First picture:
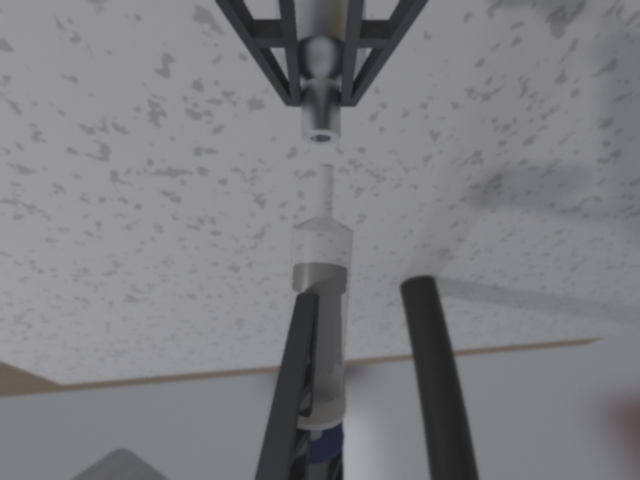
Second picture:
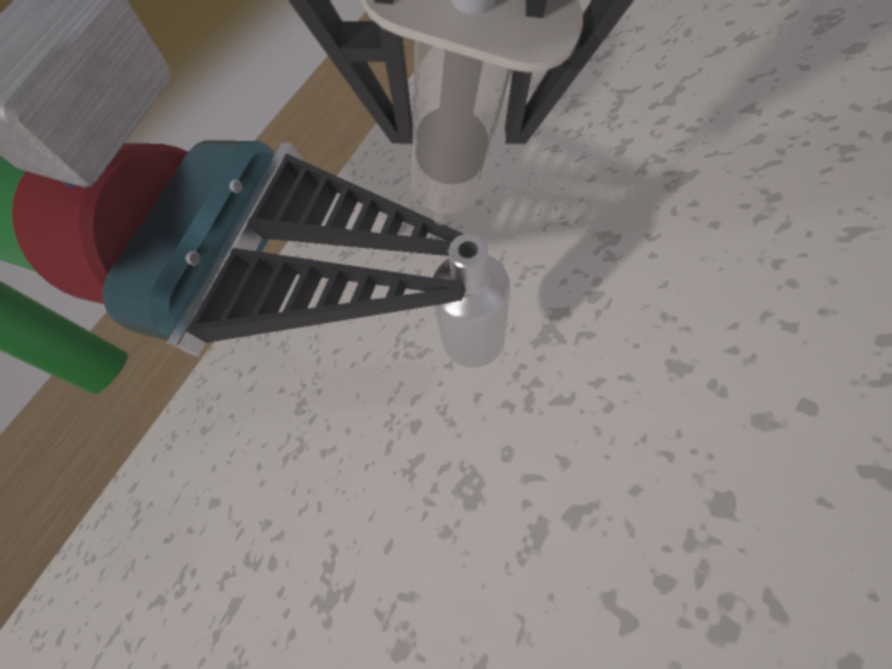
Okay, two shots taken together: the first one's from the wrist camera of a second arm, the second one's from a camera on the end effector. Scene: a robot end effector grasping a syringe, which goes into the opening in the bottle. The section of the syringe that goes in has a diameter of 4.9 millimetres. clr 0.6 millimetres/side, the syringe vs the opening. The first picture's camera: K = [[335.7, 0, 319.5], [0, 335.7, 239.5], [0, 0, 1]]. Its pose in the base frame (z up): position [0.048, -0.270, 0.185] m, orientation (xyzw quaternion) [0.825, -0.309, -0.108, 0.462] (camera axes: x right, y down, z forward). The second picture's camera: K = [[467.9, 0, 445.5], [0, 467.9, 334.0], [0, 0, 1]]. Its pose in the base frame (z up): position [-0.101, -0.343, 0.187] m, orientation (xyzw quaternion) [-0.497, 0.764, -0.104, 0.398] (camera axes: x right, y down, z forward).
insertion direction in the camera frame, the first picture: [0.00, -1.00, 0.06]
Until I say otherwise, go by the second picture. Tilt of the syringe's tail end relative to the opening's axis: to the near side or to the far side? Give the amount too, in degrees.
near side, 8 degrees
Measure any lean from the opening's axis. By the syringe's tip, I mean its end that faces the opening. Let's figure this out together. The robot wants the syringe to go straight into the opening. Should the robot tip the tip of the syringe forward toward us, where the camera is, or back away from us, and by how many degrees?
Forward toward us, 8 degrees.
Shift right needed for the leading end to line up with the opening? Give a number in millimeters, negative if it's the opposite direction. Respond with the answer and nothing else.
6.9
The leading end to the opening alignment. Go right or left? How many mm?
right, 6.9 mm
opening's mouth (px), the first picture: (321, 138)
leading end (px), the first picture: (326, 165)
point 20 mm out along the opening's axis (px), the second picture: (465, 206)
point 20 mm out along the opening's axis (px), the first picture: (321, 205)
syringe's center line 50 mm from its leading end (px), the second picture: (461, 76)
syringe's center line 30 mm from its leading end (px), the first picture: (319, 274)
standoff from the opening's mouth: 10.3 mm
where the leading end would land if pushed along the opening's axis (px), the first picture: (326, 127)
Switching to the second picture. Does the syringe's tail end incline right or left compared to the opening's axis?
right
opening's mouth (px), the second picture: (467, 249)
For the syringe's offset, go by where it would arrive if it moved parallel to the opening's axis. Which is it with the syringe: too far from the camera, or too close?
Too far from the camera, 4.4 mm.
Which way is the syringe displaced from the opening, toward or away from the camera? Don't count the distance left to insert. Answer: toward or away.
away
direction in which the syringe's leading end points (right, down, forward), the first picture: [0.06, -0.99, -0.13]
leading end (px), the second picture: (440, 218)
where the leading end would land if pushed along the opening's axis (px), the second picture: (443, 239)
